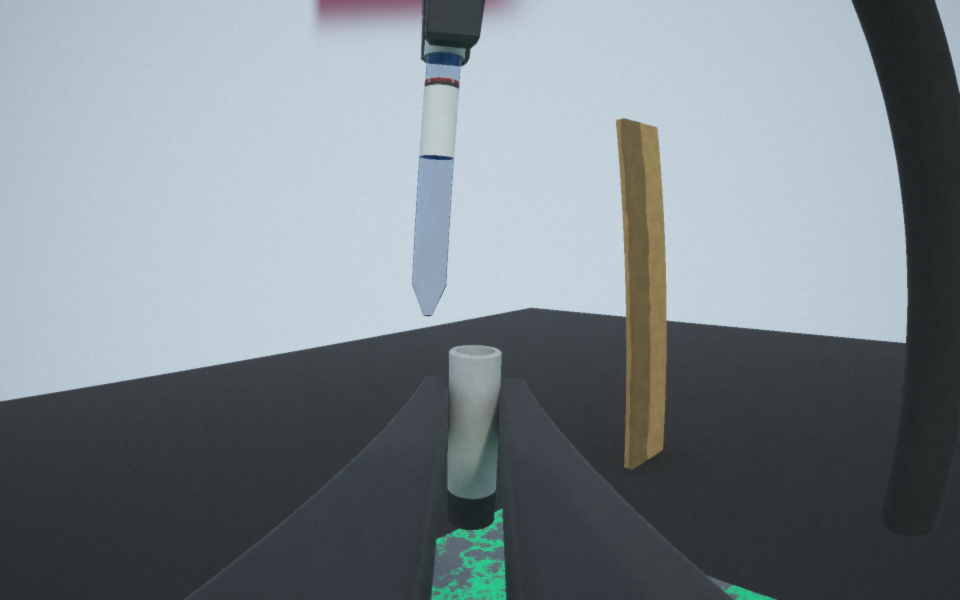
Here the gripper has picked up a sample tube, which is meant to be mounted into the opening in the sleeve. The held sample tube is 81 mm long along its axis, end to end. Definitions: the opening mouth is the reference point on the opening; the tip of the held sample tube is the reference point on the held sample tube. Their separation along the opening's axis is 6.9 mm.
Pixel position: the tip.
[427, 315]
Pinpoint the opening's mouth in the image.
[475, 350]
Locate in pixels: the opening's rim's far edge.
[474, 346]
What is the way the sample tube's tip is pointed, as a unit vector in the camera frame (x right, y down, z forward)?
[-0.06, 0.99, 0.14]
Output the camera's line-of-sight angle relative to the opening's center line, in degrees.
77°
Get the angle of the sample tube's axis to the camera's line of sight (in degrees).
80°
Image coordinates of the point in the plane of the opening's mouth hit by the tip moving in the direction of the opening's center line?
[427, 342]
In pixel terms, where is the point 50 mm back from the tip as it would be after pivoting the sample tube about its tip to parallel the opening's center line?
[432, 119]
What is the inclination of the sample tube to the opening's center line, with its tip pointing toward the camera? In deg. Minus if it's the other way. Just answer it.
-1
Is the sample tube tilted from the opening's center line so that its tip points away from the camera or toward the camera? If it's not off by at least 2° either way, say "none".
none
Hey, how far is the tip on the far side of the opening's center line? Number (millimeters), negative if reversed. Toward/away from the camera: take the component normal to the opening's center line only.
+9
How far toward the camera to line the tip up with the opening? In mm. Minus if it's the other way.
+9
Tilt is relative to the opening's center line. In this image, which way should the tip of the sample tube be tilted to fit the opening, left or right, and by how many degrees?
Right, 2 degrees
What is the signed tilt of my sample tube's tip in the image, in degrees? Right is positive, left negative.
-2°
